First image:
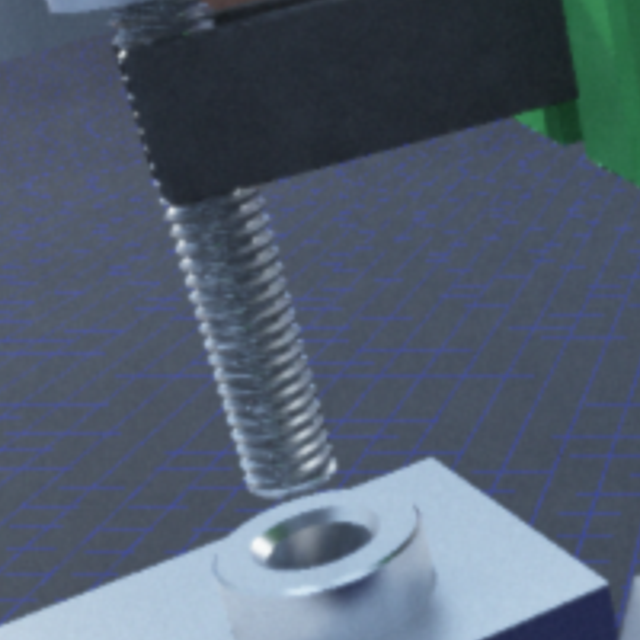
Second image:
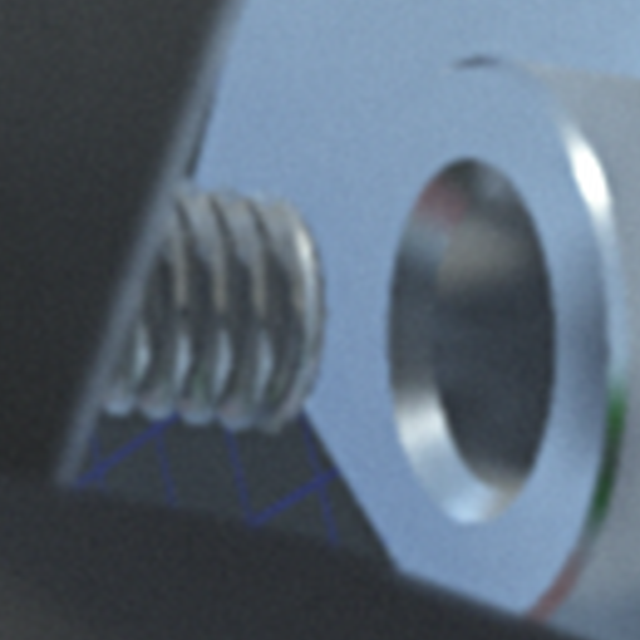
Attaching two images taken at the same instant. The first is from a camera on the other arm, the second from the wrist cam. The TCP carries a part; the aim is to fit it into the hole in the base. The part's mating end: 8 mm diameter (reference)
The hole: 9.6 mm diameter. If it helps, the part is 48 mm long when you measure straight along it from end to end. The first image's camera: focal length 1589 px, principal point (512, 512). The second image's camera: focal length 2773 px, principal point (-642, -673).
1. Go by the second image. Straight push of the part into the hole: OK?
No. Move the part 0.8 mm to the near side. Then guide it straight in.
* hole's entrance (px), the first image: (316, 537)
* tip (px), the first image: (292, 477)
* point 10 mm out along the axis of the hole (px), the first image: (286, 434)
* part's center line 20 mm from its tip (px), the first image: (229, 257)
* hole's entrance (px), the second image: (466, 336)
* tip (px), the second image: (279, 312)
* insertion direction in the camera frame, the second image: [0.98, 0.16, 0.07]
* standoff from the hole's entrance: 6.3 mm
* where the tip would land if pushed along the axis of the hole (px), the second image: (455, 337)
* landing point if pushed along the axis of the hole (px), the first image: (311, 541)
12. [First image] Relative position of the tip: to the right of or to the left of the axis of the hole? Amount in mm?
0.5 mm left
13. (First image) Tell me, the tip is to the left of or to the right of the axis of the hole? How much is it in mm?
0.5 mm left
